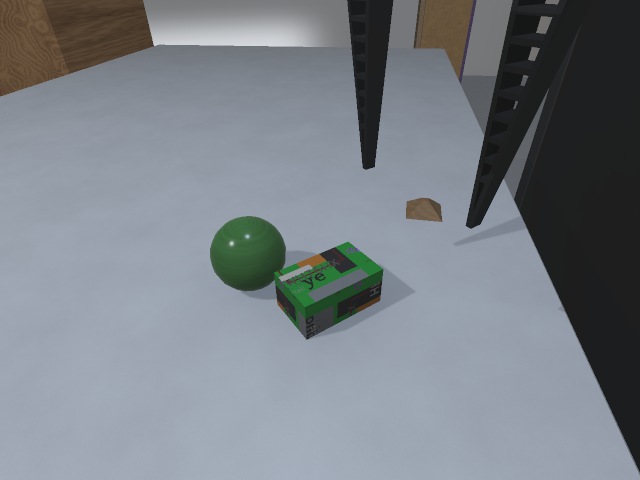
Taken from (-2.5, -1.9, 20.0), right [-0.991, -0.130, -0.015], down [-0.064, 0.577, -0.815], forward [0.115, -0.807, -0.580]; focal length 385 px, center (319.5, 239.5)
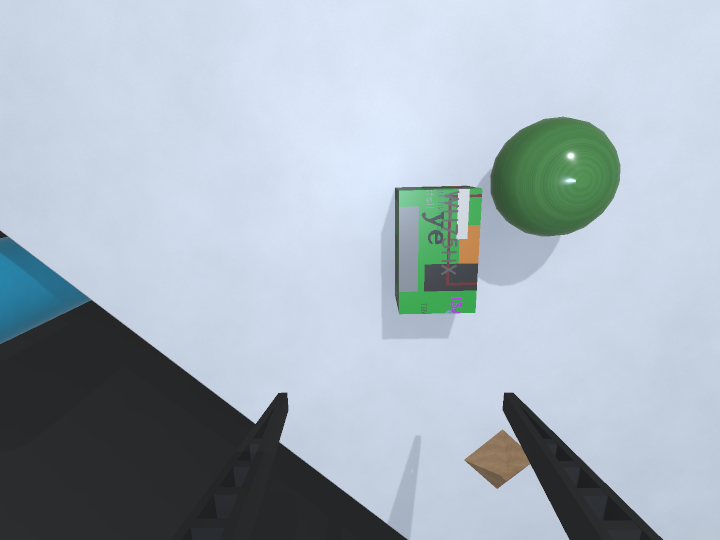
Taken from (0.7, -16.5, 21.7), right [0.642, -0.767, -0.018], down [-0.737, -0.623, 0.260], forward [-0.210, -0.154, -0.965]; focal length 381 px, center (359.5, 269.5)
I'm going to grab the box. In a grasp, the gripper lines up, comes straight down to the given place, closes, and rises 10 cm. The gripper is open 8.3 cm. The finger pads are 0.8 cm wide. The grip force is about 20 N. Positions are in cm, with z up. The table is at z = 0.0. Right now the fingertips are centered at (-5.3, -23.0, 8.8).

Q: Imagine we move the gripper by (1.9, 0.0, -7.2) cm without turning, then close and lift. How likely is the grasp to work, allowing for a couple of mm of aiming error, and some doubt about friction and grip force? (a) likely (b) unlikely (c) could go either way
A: b
